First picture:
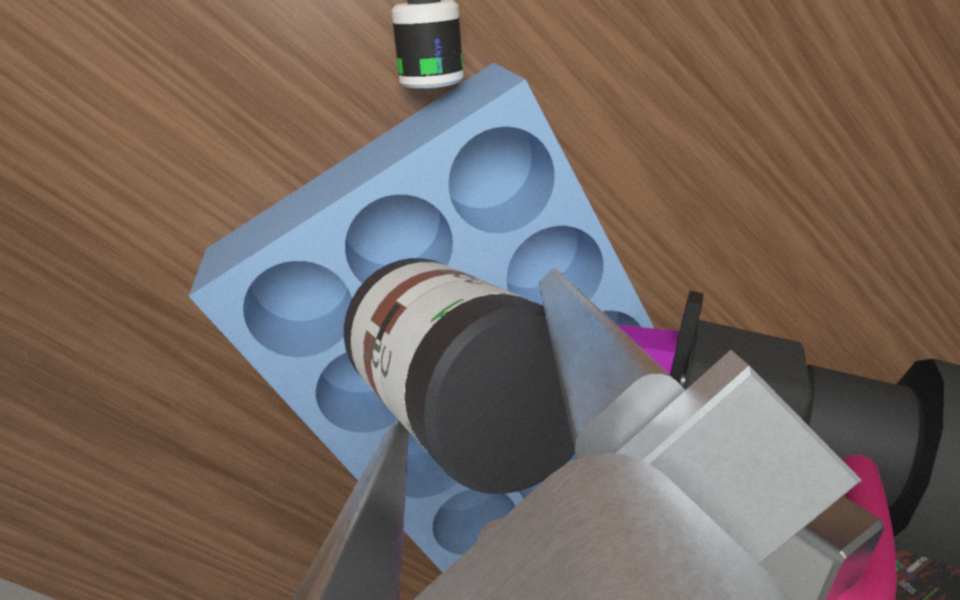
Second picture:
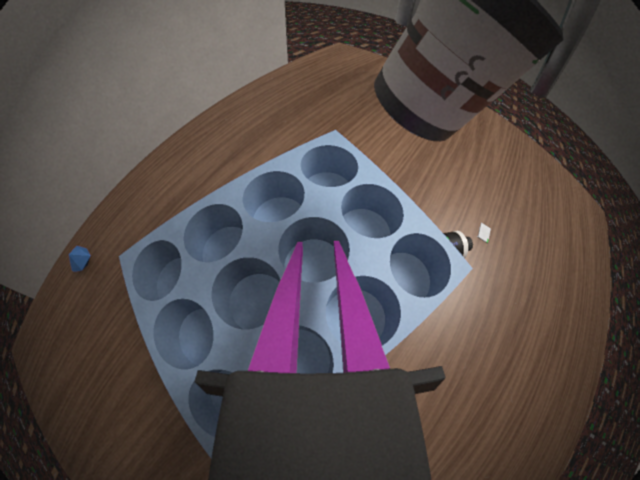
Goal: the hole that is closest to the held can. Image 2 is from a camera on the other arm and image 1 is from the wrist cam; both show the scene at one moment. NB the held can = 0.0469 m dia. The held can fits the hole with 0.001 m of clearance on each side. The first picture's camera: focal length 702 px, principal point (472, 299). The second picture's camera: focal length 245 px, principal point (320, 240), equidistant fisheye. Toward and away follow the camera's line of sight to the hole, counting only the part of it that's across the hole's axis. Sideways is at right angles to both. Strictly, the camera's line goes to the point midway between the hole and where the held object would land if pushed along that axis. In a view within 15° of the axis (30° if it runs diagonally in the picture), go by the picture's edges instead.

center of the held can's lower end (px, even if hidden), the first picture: (411, 326)
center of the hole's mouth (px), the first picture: (399, 246)
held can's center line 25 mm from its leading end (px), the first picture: (438, 345)
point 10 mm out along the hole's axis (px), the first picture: (402, 254)
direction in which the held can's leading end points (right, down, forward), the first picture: [-0.41, -0.20, 0.89]
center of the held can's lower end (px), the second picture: (414, 105)
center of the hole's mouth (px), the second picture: (373, 209)
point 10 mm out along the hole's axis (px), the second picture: (376, 201)
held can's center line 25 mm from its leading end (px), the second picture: (442, 72)
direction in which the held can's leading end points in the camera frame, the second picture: [-0.25, 0.23, 0.94]
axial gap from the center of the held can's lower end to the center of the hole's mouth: 89 mm
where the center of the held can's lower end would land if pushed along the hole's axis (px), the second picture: (378, 202)
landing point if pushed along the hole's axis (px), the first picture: (386, 235)
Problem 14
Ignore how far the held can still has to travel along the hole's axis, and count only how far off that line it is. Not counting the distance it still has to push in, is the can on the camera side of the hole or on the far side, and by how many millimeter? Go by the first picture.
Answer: On the camera side, 7 mm.
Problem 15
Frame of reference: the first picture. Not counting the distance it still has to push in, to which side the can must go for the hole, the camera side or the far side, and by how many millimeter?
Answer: To the far side, 7 mm.
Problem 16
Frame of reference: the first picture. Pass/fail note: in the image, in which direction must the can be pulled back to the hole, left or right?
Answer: Right
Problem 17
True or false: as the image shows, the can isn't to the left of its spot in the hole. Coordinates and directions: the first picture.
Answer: False
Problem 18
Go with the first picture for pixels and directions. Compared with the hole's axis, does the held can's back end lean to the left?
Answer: no
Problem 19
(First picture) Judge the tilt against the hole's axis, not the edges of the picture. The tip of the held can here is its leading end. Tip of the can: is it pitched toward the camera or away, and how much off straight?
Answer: Away, 9°
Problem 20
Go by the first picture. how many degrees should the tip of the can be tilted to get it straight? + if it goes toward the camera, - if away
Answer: +9°
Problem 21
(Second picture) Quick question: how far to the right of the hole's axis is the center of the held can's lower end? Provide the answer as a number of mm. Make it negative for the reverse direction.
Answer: 2
